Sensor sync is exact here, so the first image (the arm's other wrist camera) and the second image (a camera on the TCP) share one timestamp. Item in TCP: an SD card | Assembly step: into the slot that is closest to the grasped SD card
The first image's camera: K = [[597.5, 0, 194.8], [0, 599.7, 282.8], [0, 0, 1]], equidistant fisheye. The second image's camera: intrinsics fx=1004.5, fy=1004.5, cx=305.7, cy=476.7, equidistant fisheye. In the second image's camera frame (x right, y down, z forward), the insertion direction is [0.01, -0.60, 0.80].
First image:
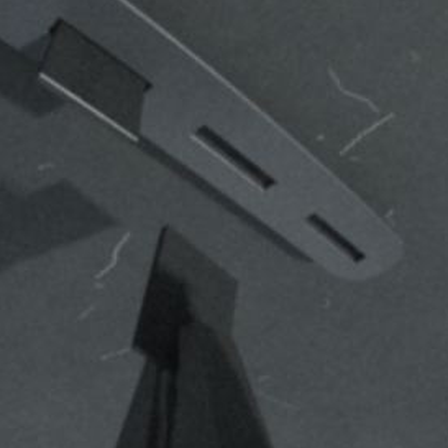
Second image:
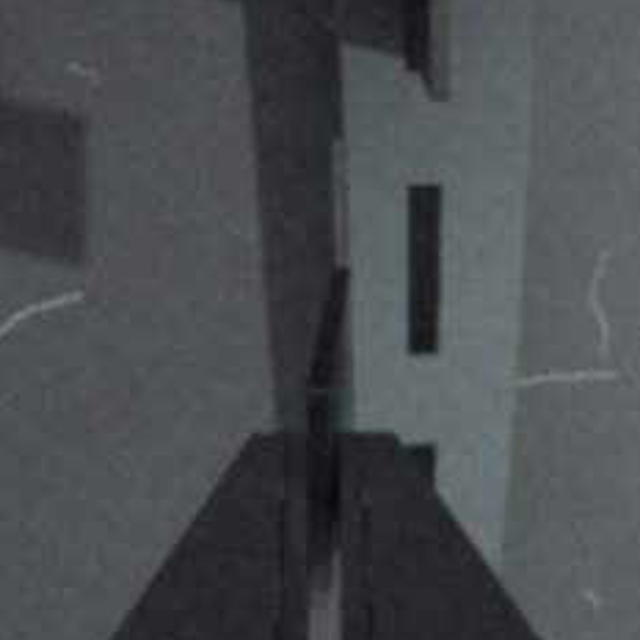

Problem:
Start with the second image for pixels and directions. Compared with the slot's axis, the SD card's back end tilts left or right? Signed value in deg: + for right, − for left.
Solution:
-4

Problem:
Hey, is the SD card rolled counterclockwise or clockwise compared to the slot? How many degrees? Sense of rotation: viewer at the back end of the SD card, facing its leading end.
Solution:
Clockwise, 2 degrees

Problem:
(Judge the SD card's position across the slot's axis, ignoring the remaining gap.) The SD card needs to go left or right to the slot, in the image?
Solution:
Right

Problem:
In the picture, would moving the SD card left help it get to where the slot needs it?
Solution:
No

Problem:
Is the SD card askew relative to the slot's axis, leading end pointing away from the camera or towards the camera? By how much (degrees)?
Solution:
Away, 7 degrees
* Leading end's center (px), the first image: (201, 255)
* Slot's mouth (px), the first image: (235, 159)
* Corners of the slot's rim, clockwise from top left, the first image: (191, 135), (204, 125), (276, 182), (264, 191)
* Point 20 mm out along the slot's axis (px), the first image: (238, 218)
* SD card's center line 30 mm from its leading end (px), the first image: (179, 367)
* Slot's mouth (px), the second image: (423, 273)
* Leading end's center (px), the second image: (341, 362)
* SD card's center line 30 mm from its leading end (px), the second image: (320, 497)
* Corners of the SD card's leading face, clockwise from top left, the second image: (333, 267), (351, 267), (349, 450), (332, 450)
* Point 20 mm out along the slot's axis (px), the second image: (438, 344)
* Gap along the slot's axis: 23.6 mm
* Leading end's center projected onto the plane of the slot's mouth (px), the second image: (338, 277)
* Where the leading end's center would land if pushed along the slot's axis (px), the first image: (202, 184)
